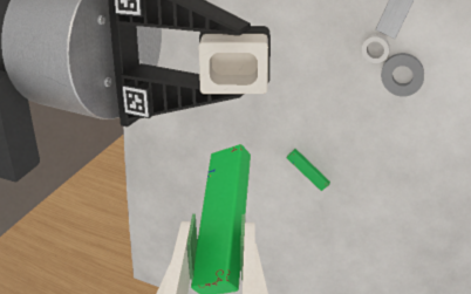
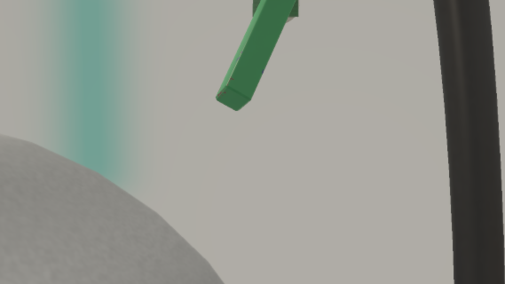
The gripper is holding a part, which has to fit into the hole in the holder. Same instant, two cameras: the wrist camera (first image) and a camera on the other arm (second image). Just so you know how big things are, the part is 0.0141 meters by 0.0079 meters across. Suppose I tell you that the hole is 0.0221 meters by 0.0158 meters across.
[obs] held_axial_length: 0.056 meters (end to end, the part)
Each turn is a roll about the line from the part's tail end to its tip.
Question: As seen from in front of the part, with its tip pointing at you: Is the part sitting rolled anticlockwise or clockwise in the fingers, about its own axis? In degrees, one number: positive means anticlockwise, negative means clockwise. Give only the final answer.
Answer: -30

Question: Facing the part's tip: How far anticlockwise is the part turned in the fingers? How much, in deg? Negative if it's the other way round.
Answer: -30

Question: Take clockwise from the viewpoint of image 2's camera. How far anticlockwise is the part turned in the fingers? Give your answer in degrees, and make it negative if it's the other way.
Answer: -30
